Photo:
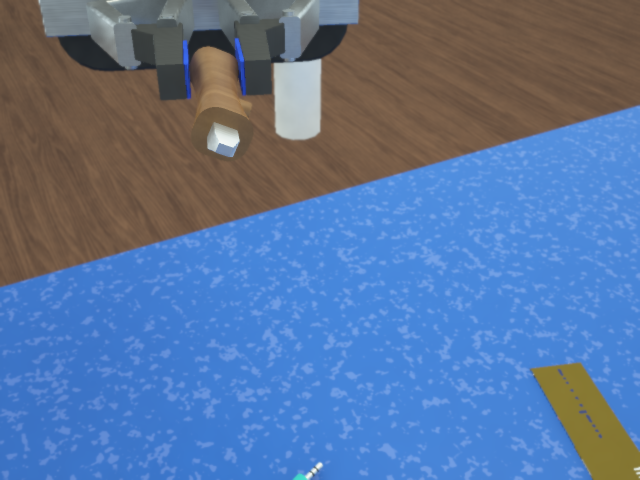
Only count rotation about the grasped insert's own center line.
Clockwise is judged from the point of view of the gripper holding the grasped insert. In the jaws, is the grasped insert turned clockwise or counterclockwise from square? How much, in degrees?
25.3° counterclockwise

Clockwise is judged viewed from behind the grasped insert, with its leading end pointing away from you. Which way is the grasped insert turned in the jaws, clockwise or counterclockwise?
counterclockwise
